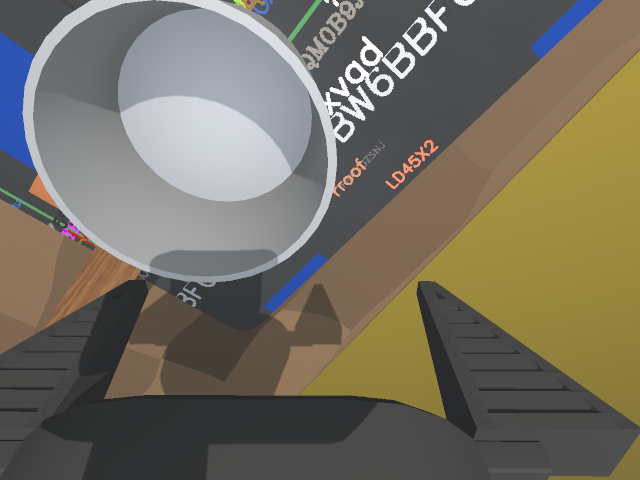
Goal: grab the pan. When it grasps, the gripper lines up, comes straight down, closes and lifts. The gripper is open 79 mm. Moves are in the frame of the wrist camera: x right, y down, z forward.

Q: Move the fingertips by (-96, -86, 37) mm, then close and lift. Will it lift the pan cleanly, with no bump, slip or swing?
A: No

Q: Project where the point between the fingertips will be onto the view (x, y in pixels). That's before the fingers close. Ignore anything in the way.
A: (39, 48)

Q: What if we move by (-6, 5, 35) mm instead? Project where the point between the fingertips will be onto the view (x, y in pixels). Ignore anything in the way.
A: (275, 289)

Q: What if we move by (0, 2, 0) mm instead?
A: (282, 293)

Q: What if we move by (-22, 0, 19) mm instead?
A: (221, 280)

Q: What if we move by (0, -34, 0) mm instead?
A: (283, 169)

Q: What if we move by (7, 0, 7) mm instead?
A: (306, 284)

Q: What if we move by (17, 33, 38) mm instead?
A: (335, 362)

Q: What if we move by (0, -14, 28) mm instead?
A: (288, 238)

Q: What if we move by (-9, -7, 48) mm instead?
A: (270, 257)
